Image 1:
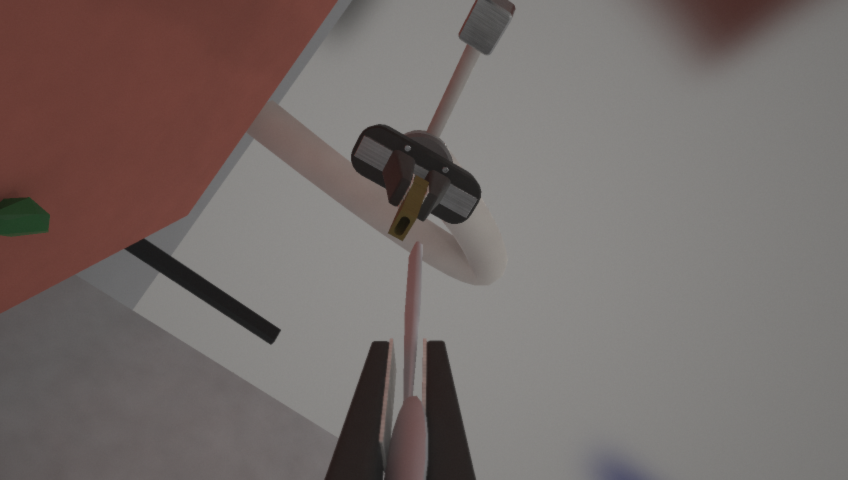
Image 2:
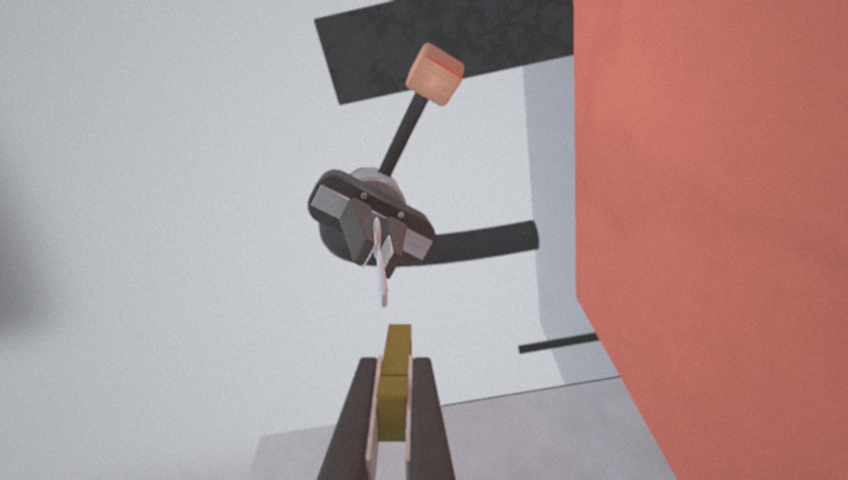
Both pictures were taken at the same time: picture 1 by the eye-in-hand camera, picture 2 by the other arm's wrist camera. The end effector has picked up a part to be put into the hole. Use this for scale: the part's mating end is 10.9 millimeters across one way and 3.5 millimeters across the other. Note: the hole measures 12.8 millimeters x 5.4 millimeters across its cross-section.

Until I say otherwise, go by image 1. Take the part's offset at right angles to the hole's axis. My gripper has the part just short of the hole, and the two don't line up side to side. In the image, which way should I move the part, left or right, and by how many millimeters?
Left, 10.0 mm
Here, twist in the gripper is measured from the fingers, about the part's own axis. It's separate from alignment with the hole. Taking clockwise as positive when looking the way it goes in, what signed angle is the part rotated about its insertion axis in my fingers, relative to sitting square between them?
26°
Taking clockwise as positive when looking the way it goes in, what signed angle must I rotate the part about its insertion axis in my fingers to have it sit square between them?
-26°
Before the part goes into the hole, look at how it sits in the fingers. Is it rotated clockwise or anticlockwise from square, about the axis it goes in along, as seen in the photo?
It's rotated clockwise from square.
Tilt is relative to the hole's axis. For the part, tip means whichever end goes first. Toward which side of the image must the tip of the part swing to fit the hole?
Right
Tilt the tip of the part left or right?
Right
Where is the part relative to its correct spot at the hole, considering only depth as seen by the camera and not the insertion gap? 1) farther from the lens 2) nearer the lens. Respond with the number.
2
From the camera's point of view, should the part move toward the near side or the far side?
Toward the far side.
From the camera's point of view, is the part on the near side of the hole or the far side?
The near side.
